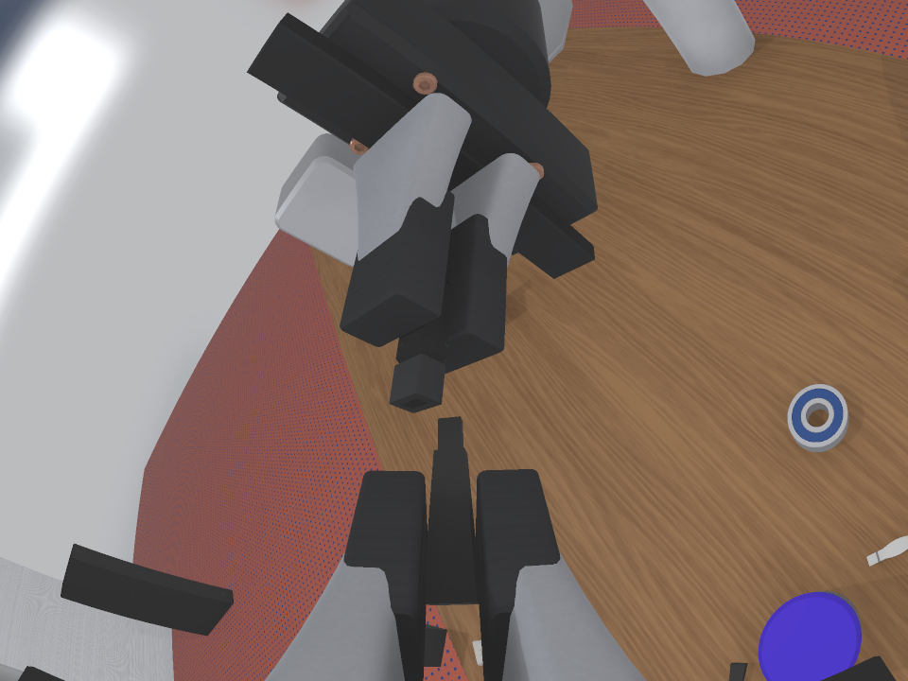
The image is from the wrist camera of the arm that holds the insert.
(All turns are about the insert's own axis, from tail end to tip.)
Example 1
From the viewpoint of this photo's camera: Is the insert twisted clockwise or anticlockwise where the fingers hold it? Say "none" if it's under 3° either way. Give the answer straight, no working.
Anticlockwise
